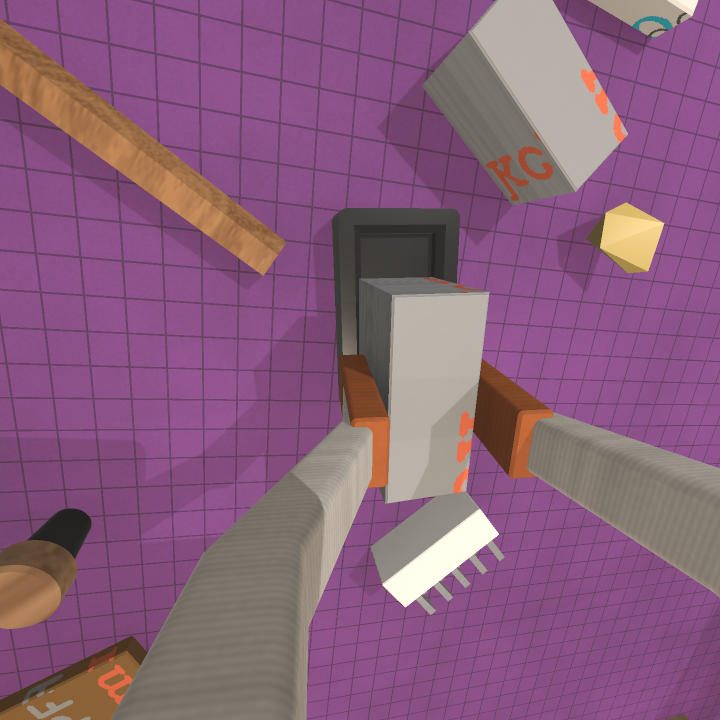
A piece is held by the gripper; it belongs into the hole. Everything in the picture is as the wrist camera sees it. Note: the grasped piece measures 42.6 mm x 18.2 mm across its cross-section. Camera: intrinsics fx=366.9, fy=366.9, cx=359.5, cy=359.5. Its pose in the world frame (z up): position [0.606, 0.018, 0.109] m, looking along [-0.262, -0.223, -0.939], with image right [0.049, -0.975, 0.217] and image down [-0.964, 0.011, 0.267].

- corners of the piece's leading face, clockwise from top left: (358, 278), (431, 277), (421, 432), (358, 439)
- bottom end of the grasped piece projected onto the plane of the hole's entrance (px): (380, 350)

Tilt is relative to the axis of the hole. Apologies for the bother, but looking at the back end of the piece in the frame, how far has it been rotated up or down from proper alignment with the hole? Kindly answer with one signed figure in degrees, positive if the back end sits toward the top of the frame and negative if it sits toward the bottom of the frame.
-3°

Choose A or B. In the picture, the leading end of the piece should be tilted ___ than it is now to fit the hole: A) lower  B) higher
A
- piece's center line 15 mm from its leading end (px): (413, 384)

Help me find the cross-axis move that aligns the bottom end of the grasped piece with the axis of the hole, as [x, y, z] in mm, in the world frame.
[9.5, -5.3, 0.0]
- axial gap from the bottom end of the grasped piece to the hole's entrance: 12.1 mm

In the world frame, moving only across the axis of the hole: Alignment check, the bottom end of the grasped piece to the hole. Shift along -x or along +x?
+x

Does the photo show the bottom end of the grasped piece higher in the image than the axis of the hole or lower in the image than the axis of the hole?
lower

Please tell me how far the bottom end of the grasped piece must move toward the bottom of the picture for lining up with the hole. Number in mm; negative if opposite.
-9.2
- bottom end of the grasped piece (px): (392, 362)
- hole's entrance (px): (400, 318)
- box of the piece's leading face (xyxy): [358, 277, 431, 439]

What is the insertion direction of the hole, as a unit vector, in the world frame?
[0.00, 0.00, -1.00]
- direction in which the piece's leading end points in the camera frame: [-0.22, -0.31, 0.92]
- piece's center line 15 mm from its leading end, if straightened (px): (413, 381)
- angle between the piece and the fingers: 7°
